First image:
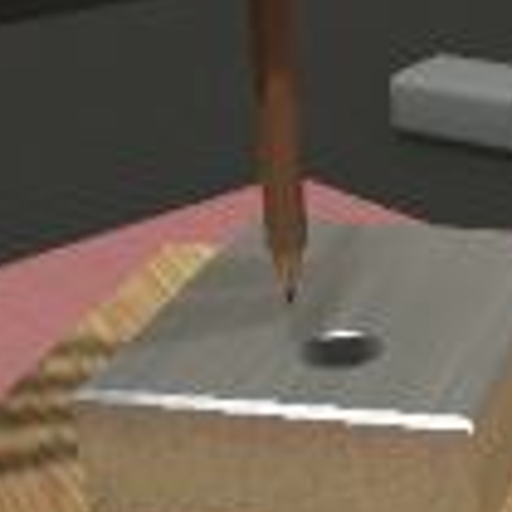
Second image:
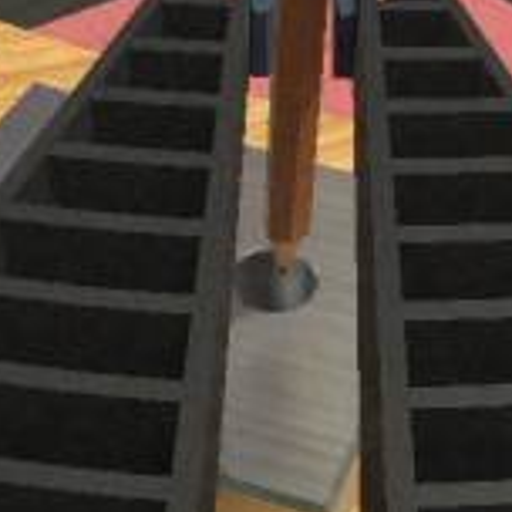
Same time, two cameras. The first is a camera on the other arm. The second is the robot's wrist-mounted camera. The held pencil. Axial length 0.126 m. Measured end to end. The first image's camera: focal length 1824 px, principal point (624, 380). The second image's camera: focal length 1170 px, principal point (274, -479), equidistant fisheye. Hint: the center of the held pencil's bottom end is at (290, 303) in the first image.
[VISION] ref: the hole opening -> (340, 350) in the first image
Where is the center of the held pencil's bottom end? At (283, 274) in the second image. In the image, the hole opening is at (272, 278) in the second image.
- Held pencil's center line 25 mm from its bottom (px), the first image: (281, 165)
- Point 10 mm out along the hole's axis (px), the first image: (335, 298)
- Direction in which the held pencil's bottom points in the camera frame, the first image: [-0.02, 0.89, 0.45]
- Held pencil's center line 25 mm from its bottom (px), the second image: (290, 159)
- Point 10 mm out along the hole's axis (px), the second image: (274, 239)
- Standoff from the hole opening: 10.3 mm
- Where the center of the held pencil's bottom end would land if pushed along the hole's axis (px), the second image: (281, 313)
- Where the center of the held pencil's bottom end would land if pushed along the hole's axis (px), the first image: (296, 356)
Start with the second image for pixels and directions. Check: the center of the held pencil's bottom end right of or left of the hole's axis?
Right
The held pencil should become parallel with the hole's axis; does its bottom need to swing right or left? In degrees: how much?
1 deg right
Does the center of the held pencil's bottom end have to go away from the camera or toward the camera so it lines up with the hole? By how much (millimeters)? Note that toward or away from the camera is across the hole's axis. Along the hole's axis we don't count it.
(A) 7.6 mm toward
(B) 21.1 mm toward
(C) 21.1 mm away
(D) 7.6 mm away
D
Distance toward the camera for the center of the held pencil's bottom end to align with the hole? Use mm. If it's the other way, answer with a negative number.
-7.6
